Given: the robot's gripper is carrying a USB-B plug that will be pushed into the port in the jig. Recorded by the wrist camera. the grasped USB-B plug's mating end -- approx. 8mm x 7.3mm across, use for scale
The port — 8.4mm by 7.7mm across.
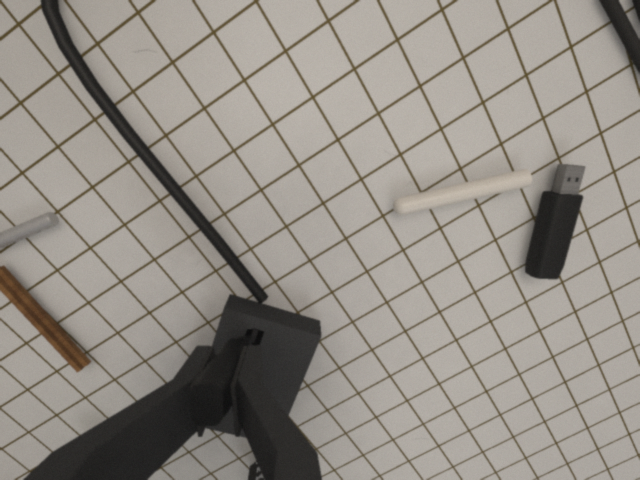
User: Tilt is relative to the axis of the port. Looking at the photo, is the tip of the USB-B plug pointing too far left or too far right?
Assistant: It's pointing too far right.
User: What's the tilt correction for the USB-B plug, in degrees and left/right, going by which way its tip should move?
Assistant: 7° left
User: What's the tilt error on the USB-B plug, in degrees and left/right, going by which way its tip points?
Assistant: 7° right
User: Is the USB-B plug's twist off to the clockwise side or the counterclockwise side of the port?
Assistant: counterclockwise
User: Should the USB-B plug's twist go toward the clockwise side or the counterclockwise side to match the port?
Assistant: clockwise
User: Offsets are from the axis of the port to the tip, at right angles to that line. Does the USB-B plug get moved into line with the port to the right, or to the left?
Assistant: right
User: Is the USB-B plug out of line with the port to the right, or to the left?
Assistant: left
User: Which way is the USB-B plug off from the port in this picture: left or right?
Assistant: left
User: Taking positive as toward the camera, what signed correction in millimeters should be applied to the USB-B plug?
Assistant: +3.5 mm
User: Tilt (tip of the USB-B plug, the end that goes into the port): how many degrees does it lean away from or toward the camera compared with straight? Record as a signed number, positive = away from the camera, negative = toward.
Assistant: 13°
